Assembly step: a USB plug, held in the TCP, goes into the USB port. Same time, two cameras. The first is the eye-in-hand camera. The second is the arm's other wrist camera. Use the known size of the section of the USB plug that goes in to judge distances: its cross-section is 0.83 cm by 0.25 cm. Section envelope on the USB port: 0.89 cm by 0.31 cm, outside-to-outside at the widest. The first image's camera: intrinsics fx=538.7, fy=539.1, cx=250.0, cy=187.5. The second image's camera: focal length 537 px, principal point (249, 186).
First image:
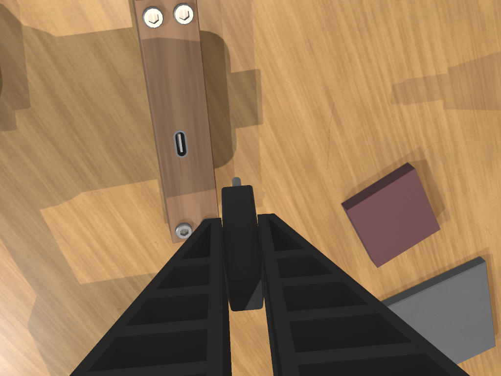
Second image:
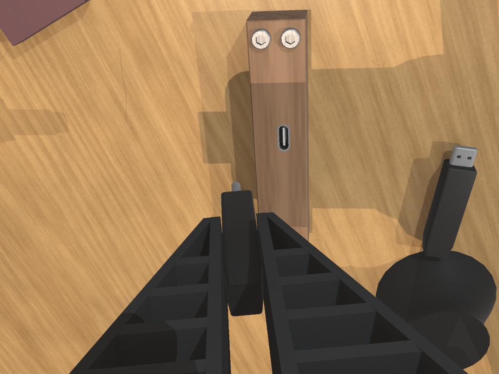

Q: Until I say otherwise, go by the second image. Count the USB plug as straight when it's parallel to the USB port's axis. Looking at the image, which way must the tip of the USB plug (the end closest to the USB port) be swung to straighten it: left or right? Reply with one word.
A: right

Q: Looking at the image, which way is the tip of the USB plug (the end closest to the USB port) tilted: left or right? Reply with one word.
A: left

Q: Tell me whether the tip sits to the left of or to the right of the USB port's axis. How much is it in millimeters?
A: Left, 9.8 mm

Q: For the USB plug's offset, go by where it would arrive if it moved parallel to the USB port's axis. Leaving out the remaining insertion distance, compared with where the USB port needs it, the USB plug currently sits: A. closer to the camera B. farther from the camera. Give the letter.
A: B

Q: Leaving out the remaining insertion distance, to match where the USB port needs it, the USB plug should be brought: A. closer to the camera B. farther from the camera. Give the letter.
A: A

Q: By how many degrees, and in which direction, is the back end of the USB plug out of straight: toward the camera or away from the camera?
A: 3°, toward the camera
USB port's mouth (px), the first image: (180, 144)
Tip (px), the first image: (237, 189)
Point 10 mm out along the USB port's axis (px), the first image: (185, 156)
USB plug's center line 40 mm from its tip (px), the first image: (244, 277)
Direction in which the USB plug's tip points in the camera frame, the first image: [-0.06, -0.48, 0.88]
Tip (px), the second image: (236, 194)
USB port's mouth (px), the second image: (283, 137)
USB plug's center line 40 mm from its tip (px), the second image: (244, 282)
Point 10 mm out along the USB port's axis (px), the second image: (281, 150)
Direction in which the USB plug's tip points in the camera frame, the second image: [-0.06, -0.48, 0.88]
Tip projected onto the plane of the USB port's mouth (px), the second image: (253, 139)
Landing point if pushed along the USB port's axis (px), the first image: (210, 137)
